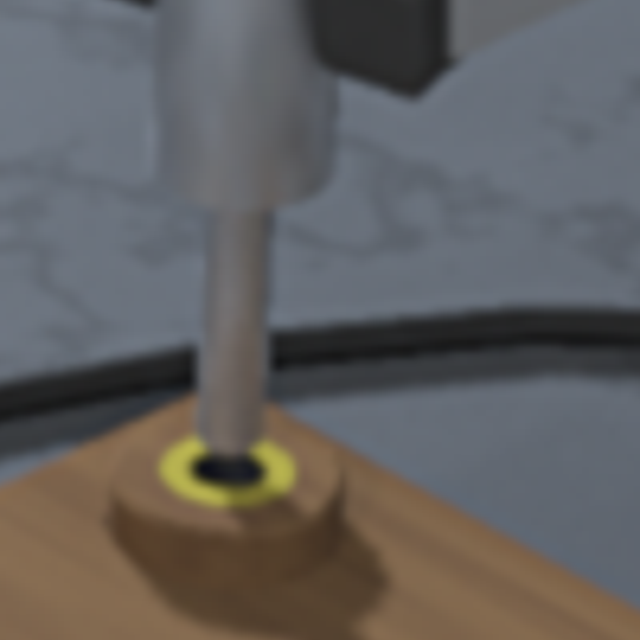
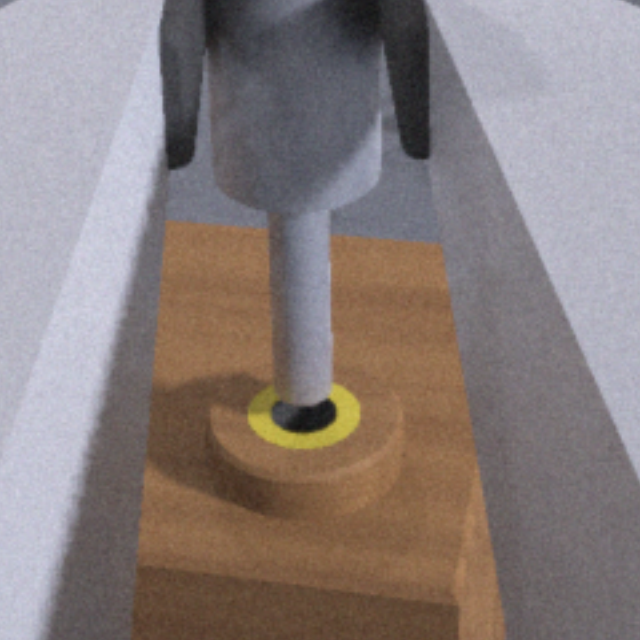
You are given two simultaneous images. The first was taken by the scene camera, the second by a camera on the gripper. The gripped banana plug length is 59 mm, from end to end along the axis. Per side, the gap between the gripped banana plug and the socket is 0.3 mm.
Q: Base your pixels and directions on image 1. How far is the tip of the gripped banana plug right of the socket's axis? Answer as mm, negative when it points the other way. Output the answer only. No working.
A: 0.0

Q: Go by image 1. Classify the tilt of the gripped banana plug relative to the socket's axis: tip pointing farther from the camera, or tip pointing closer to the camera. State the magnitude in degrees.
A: 0 degrees
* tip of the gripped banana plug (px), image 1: x=229, y=444
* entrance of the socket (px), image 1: x=227, y=470
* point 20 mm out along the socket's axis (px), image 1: x=242, y=161
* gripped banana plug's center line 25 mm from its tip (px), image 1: x=246, y=55
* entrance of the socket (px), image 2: x=304, y=413
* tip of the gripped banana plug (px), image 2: x=303, y=394
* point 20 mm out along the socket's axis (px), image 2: x=295, y=163
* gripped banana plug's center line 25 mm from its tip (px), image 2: x=293, y=72
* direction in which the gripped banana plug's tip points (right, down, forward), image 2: [0.04, 0.87, 0.50]
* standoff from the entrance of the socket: 1.7 mm
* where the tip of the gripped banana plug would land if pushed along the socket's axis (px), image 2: x=303, y=413
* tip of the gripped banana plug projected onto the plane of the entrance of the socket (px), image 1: x=228, y=470
